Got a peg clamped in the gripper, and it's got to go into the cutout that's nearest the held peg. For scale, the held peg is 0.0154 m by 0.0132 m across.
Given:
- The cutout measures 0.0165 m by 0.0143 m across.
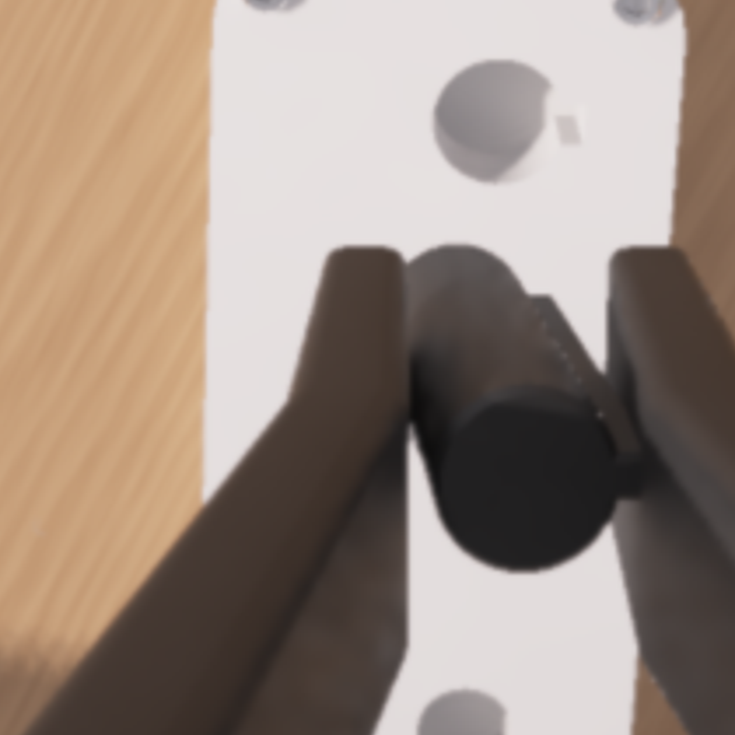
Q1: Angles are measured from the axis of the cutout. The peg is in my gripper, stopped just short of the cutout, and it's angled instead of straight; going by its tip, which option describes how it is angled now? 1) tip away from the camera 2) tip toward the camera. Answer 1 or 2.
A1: 1
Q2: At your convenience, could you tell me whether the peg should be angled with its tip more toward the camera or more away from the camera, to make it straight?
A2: Toward
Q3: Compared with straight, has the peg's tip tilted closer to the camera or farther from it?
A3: Farther from the camera.
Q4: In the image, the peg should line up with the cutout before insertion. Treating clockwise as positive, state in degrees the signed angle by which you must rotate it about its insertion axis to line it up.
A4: +2°
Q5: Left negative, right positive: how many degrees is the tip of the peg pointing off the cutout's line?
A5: -6°
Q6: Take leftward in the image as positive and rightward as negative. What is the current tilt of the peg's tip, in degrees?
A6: 6°
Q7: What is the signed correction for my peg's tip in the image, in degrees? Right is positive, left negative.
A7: 6°
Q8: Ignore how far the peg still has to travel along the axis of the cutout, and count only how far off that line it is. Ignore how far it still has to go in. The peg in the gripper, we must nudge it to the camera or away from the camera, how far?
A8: To the camera, 5.2 mm.
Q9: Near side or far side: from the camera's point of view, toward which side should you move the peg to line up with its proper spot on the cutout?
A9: Near side
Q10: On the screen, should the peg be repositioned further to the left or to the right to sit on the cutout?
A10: It should be repositioned further to the right.
